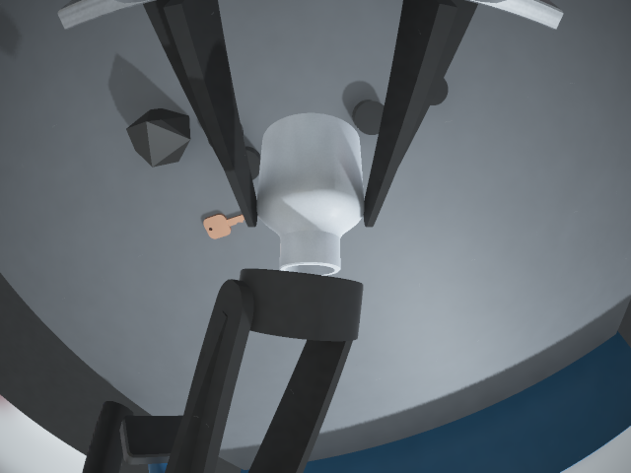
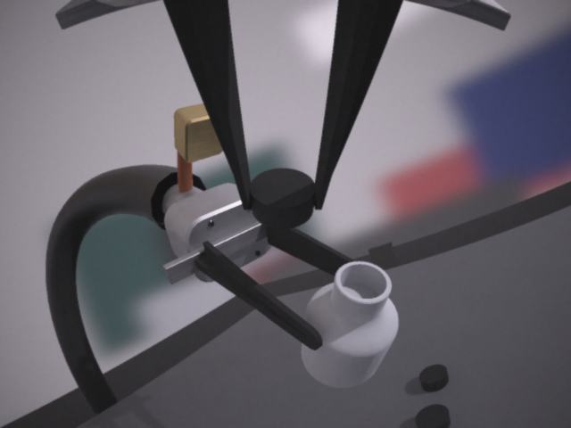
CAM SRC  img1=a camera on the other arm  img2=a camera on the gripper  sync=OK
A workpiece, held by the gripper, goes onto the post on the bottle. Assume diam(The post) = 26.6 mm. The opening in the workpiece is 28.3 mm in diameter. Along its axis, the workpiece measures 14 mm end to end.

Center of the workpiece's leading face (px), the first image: (302, 277)
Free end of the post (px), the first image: (309, 270)
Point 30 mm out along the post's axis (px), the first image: (309, 340)
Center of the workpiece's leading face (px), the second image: (282, 207)
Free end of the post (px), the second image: (363, 280)
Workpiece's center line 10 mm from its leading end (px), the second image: (282, 192)
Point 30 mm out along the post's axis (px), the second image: (377, 226)
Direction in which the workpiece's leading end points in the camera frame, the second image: [0.00, 0.71, 0.70]
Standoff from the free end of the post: 13.6 mm
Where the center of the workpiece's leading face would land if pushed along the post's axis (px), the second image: (282, 228)
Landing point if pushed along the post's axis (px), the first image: (302, 228)

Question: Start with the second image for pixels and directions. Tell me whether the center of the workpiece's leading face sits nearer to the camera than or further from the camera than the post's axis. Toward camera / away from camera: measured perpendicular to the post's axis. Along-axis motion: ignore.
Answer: Further

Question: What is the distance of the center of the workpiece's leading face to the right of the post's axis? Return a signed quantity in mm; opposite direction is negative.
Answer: -43.0

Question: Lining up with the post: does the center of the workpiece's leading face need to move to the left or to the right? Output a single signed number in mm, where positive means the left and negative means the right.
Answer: -43.0

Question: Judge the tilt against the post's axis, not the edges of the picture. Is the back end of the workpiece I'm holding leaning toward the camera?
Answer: Yes.

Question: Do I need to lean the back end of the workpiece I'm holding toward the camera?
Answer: No.

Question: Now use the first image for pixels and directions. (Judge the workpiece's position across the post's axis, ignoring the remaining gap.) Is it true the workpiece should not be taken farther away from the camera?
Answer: No

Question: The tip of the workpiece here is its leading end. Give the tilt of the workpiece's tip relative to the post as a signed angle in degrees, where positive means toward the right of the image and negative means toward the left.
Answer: +6°

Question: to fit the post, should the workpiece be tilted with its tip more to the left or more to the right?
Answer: left
